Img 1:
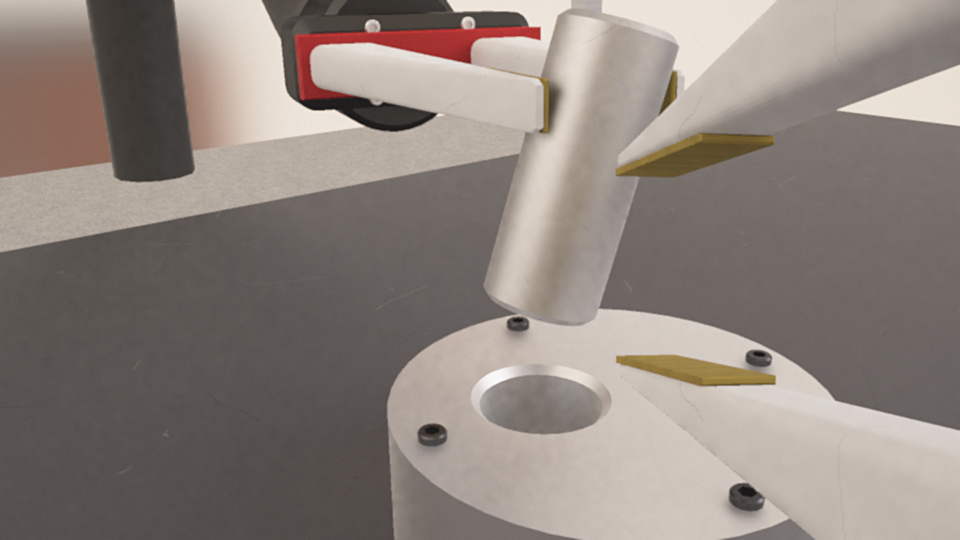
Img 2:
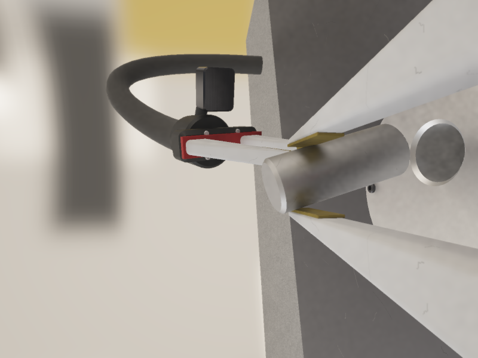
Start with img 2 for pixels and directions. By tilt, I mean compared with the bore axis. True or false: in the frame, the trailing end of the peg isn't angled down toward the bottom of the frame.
False
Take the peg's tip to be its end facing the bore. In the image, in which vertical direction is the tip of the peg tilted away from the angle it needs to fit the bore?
Up
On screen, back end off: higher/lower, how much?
Lower, 17°
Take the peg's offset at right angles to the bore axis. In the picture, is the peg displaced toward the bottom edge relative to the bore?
No
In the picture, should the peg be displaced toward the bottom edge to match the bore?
Yes
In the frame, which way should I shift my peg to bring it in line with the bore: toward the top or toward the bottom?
bottom
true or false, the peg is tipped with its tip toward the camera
false
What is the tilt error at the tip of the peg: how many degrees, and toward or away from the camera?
3° away from the camera
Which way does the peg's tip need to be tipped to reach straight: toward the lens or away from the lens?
Toward the lens, by 3°.
